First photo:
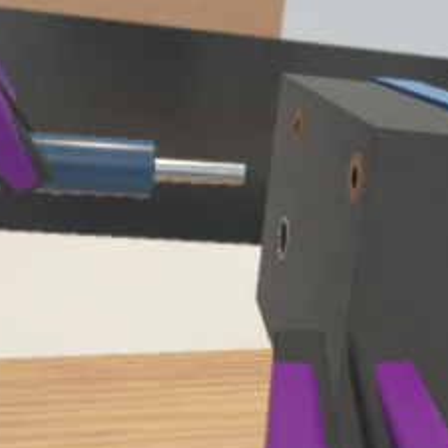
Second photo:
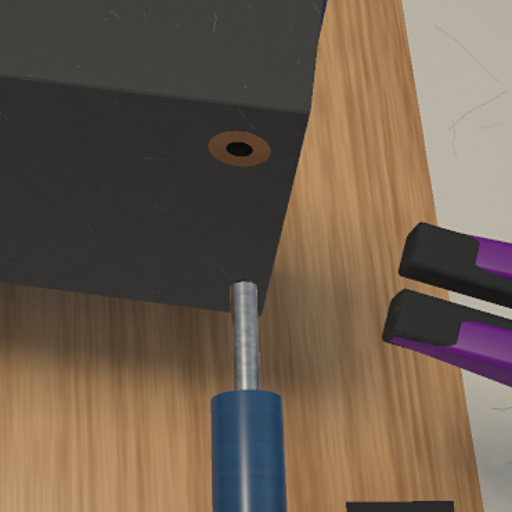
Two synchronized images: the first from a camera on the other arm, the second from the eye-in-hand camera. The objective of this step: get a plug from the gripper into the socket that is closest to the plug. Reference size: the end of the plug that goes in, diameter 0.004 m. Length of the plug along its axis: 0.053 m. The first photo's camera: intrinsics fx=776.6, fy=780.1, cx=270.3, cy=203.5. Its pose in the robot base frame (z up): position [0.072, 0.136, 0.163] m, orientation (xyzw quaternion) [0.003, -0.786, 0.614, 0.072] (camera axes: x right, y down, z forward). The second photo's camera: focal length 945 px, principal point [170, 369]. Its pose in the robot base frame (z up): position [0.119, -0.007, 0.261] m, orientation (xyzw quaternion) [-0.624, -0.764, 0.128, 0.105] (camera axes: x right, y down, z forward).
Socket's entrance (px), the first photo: [354, 177]
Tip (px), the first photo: [245, 174]
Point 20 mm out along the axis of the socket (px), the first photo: [254, 168]
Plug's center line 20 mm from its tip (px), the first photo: [139, 168]
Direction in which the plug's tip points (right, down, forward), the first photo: [0.95, 0.04, 0.30]
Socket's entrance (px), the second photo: [239, 149]
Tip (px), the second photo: [243, 283]
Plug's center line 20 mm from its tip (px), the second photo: [246, 414]
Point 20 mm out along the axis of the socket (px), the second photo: [223, 265]
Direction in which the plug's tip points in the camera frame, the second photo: [0.00, -0.94, 0.33]
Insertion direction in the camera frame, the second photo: [0.14, -0.94, 0.32]
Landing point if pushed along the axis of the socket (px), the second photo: [259, 153]
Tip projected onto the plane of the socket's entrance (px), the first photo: [358, 184]
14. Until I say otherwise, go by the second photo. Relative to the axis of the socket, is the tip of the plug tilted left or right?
Left
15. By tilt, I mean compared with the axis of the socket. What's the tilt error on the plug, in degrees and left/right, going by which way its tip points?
8.1° left
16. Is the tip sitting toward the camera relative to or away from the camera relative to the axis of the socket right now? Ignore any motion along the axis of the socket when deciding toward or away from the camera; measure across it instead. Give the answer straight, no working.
Away
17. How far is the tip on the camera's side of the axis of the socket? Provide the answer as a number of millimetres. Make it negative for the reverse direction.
-0.7
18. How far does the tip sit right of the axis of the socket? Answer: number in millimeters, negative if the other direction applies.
3.2
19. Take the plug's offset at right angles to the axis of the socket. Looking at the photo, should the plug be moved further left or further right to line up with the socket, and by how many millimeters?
Further left, 3.2 mm
